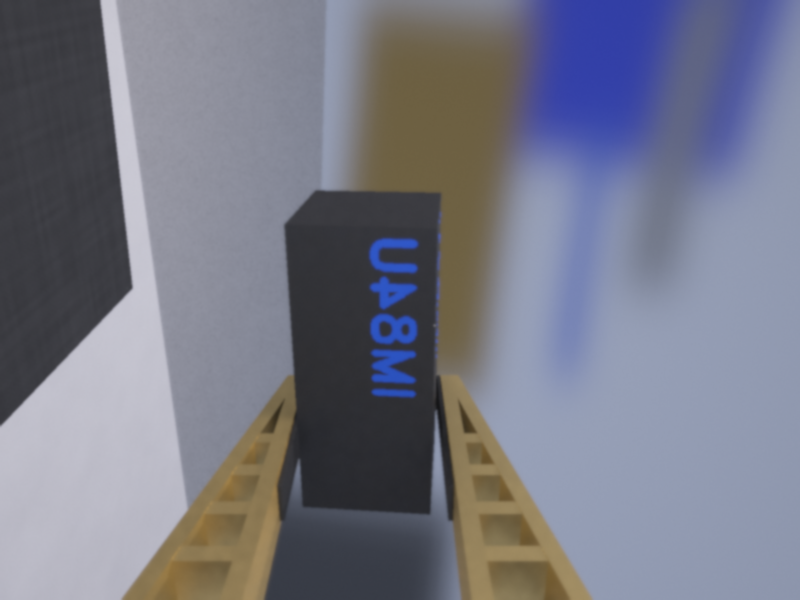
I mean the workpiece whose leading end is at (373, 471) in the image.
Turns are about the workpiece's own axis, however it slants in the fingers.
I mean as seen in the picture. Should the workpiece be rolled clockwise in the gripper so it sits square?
No
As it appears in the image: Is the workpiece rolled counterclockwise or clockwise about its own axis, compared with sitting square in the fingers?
Clockwise
